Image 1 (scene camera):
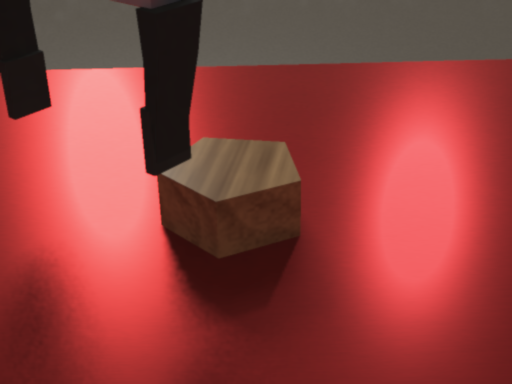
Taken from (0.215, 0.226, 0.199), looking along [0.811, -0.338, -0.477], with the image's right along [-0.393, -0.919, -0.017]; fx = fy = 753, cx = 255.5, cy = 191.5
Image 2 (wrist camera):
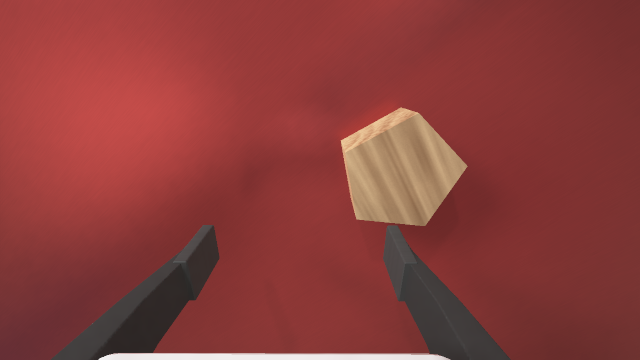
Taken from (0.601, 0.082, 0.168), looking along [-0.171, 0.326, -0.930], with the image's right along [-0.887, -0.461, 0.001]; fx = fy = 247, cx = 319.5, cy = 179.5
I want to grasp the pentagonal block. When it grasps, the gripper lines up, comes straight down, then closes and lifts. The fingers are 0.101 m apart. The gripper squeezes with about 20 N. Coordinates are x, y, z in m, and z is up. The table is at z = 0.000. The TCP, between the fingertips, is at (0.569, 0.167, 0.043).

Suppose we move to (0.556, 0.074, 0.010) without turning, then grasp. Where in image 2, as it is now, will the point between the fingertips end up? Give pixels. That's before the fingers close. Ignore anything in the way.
(391, 105)

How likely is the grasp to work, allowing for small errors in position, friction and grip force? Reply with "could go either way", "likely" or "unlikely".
unlikely
